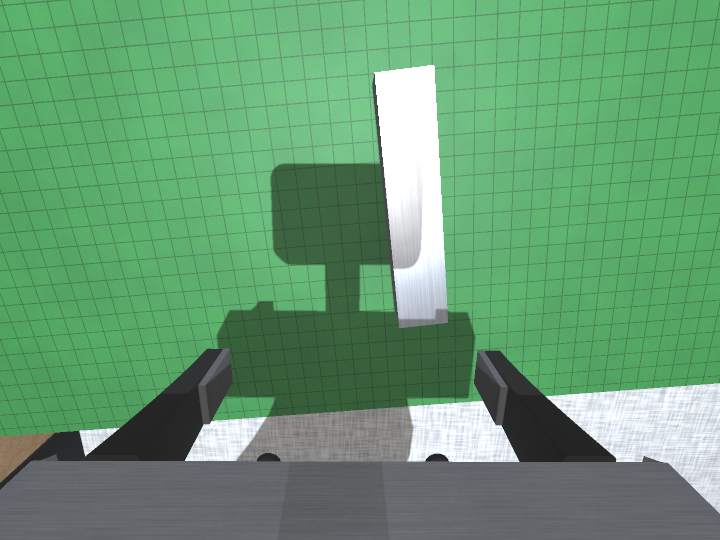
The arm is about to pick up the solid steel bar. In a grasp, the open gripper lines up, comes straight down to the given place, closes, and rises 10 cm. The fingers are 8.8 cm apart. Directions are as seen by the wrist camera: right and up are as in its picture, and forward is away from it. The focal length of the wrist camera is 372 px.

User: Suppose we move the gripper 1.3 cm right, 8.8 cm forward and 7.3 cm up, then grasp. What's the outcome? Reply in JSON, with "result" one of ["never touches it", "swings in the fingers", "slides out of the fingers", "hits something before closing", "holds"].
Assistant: {"result": "holds"}

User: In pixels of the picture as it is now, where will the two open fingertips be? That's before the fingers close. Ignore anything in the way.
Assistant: (304, 204) and (451, 205)

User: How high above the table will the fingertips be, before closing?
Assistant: 1.6 cm
